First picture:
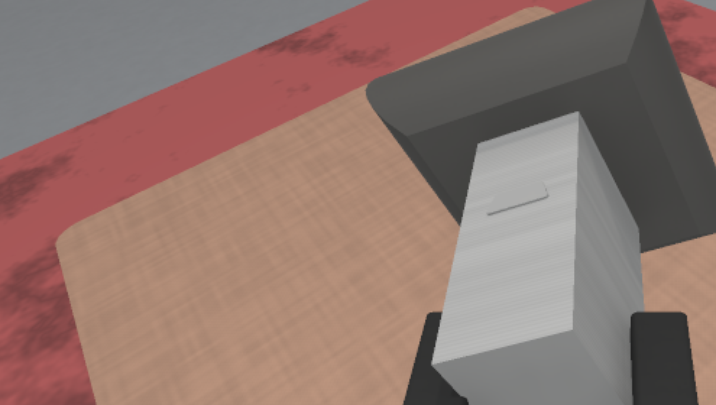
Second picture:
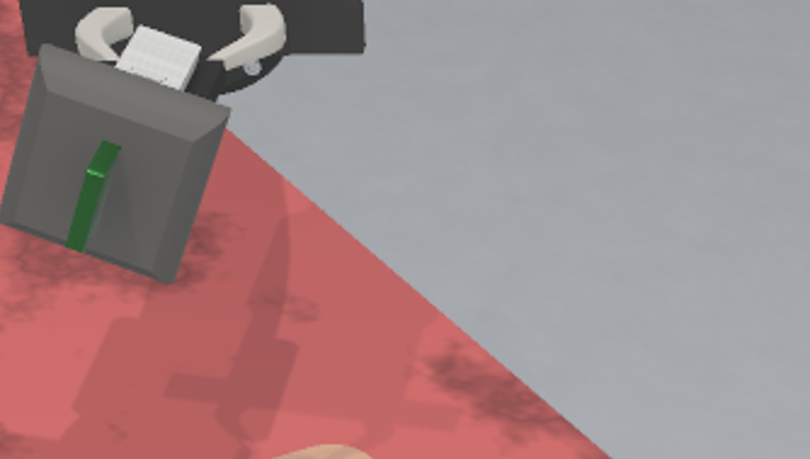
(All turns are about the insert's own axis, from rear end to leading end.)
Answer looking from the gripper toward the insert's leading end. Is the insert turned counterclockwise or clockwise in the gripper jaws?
Counterclockwise
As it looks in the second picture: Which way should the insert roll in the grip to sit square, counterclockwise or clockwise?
Counterclockwise
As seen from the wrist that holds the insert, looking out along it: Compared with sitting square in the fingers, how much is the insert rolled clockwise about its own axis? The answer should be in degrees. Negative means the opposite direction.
-21
